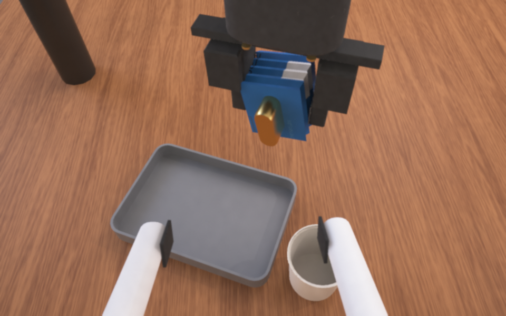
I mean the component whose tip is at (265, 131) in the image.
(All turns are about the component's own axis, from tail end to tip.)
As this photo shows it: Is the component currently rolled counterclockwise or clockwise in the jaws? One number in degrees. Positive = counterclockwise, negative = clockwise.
10

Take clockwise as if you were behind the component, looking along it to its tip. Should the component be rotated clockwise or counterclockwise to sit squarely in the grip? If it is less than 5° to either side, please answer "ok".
Counterclockwise

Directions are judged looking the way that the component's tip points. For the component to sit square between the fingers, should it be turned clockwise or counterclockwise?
Counterclockwise

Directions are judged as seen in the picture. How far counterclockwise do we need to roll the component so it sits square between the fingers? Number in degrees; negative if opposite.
-10
